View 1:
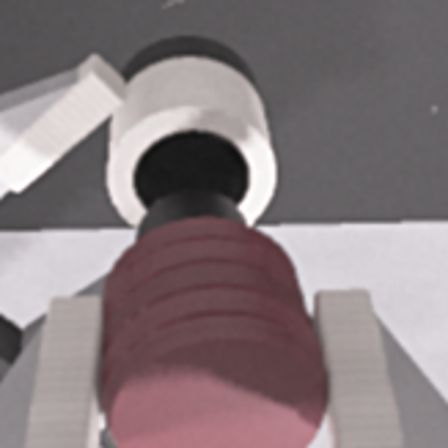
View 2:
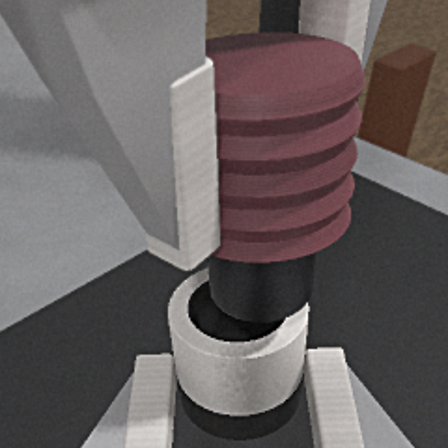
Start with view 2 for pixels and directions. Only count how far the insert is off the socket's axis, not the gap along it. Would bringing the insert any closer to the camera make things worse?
Yes
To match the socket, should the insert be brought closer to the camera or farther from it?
Farther
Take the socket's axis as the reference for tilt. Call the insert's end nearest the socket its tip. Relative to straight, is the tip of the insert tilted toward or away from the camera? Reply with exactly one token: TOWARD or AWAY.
TOWARD
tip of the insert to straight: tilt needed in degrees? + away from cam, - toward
+4°
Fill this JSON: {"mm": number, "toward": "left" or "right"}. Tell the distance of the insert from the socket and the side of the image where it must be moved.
{"mm": 5, "toward": "left"}
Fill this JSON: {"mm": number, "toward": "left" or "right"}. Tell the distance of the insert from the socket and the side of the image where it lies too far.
{"mm": 5, "toward": "right"}
